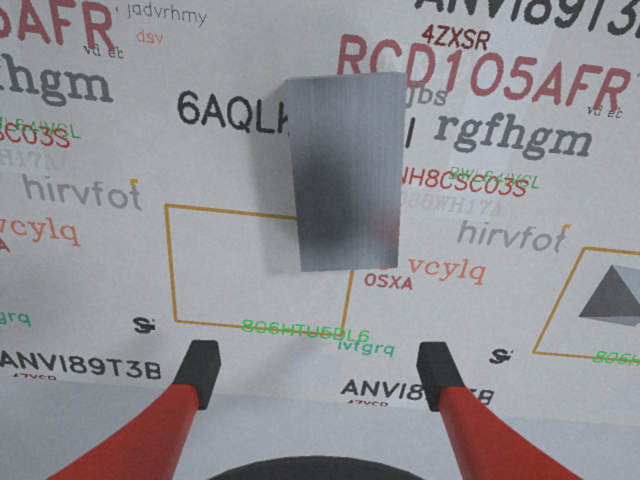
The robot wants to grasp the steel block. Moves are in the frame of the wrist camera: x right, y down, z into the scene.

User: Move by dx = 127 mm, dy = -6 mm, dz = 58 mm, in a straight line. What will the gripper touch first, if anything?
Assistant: The steel pyramid

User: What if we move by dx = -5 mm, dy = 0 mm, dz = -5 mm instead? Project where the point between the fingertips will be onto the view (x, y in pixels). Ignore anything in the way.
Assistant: (302, 357)

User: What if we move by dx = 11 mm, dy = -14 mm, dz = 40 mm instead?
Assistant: (344, 294)

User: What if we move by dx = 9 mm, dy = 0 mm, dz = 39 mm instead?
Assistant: (339, 326)

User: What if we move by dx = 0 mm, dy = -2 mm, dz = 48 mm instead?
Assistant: (319, 317)
